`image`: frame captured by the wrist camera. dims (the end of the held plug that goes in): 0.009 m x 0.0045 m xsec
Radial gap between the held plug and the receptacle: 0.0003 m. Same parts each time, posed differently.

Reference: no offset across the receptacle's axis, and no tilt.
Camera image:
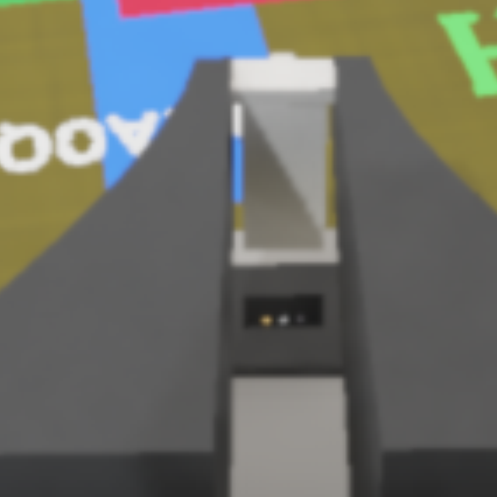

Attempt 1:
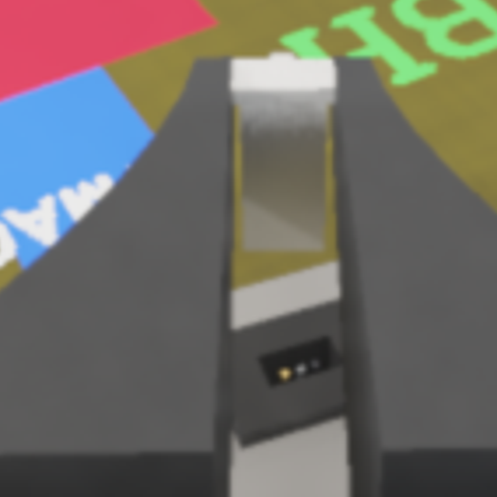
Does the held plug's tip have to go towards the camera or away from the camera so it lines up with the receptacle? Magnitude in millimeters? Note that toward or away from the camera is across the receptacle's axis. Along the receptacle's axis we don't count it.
away, 0.2 mm
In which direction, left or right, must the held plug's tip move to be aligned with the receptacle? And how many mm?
right, 1.4 mm
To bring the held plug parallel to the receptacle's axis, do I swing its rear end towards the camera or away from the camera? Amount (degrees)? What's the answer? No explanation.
0°
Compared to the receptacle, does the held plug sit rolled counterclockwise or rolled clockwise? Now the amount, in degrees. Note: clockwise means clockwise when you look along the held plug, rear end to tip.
clockwise, 19°
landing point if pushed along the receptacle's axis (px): (289, 362)
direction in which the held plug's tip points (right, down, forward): [0.01, 0.81, 0.59]

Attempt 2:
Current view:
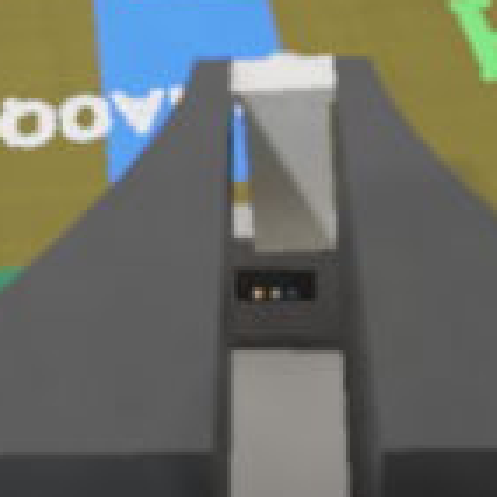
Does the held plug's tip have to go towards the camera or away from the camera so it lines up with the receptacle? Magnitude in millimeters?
away, 1.2 mm
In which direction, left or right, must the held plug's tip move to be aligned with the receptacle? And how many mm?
left, 2.3 mm
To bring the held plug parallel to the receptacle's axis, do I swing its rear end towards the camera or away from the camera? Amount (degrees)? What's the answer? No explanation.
0°
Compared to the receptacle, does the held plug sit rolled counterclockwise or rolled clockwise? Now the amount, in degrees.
counterclockwise, 2°
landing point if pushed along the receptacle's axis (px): (295, 291)
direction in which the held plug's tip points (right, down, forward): [0.07, 0.81, 0.58]

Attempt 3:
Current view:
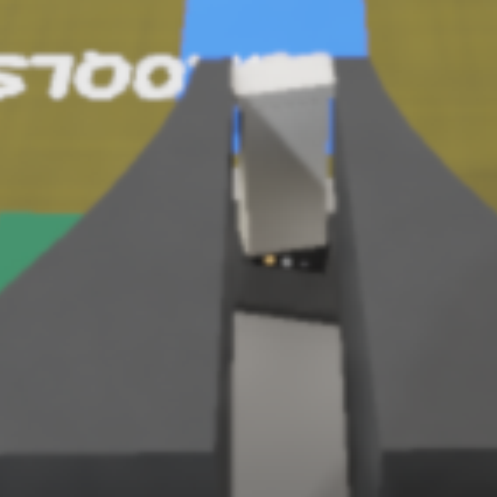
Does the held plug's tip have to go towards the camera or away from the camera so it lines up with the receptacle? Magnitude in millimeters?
away, 1.8 mm
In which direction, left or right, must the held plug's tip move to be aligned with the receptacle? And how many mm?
right, 0.5 mm
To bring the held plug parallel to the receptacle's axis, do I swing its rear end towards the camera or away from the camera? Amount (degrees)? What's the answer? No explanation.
0°
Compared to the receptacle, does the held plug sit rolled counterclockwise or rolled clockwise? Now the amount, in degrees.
counterclockwise, 22°
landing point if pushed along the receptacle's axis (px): (282, 264)
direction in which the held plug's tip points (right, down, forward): [0.01, 0.81, 0.59]

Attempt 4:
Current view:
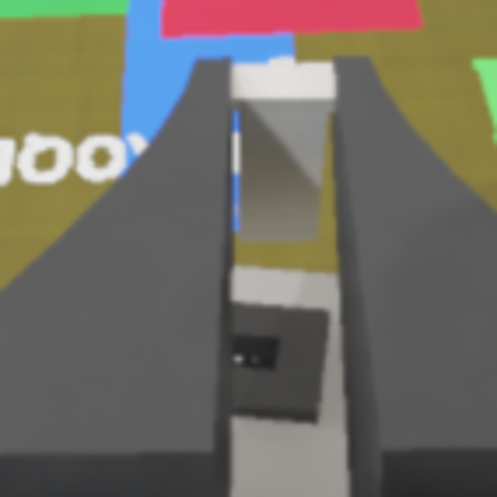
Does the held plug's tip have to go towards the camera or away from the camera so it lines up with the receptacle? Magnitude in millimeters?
towards, 2.3 mm
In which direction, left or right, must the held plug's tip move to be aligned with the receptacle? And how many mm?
left, 4.8 mm
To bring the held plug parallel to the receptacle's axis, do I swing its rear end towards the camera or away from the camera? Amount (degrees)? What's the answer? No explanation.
away, 6°
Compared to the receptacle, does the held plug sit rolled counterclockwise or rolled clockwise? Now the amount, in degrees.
counterclockwise, 9°
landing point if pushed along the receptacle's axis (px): (277, 335)
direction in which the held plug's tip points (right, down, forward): [-0.03, 0.74, 0.68]

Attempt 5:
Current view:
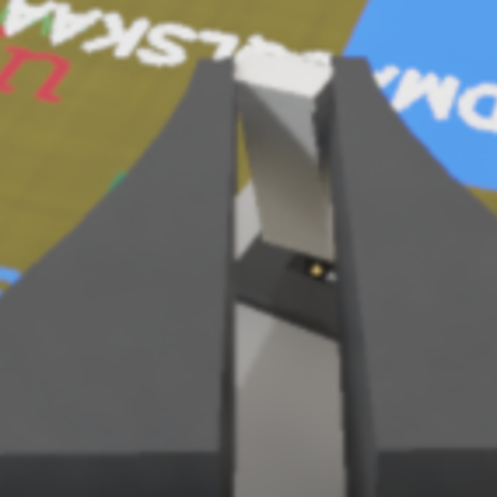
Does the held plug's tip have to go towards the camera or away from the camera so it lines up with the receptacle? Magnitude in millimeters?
away, 0.3 mm
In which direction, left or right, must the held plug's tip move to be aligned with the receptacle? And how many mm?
right, 2.9 mm
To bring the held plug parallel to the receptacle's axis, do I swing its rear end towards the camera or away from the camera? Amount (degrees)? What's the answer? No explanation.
towards, 1°
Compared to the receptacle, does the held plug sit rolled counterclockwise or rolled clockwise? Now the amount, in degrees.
clockwise, 1°
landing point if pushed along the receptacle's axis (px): (307, 268)
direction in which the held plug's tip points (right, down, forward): [0.14, 0.82, 0.56]

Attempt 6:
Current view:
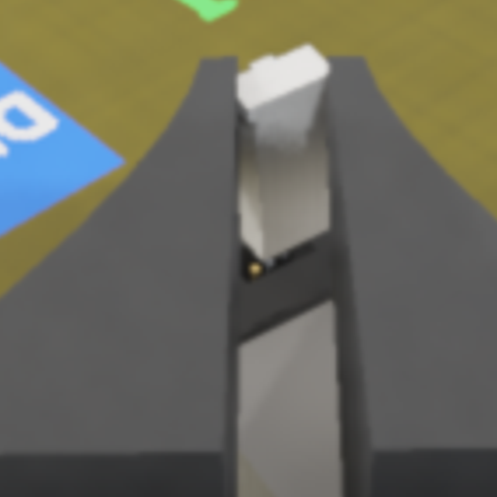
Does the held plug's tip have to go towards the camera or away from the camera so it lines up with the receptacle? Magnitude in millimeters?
towards, 0.1 mm
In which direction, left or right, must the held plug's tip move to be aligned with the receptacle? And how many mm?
left, 1.8 mm
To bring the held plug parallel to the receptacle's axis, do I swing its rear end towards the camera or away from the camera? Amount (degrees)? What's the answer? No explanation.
away, 1°
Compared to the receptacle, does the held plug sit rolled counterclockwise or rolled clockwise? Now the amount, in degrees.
clockwise, 1°
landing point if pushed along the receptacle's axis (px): (286, 252)
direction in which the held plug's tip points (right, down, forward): [0.04, 0.78, 0.62]

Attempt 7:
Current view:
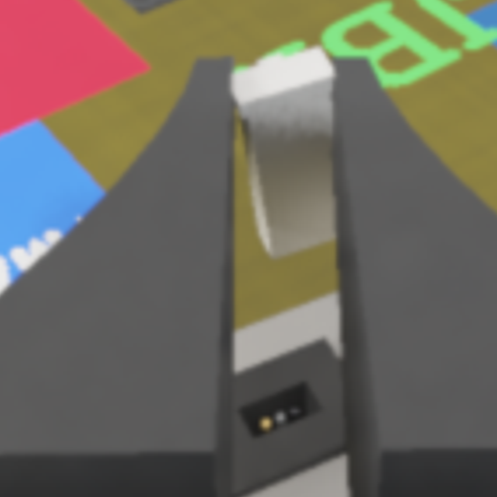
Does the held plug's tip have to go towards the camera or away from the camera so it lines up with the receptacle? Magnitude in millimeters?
towards, 1.8 mm
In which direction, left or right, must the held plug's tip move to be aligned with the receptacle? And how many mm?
left, 3.9 mm
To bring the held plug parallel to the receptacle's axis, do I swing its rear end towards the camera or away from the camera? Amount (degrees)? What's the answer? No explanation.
0°
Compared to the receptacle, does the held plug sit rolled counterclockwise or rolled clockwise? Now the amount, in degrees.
clockwise, 6°
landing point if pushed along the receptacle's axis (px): (310, 396)
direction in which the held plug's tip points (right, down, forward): [0.12, 0.79, 0.60]
